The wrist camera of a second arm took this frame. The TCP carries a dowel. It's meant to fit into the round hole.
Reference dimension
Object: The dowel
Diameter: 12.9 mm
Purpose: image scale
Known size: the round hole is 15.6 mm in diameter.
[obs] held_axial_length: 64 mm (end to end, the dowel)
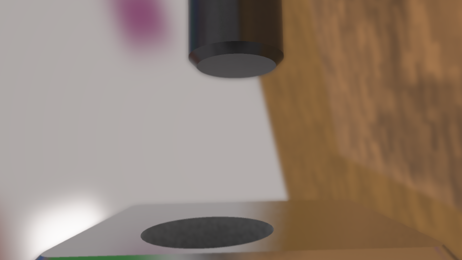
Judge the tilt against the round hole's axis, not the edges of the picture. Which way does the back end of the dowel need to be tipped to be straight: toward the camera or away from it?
The back end needs to be tipped toward the camera.

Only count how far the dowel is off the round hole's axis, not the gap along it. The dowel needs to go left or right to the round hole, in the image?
Left

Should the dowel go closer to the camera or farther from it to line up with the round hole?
Closer

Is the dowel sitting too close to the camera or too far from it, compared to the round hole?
Too far

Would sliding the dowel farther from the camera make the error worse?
Yes
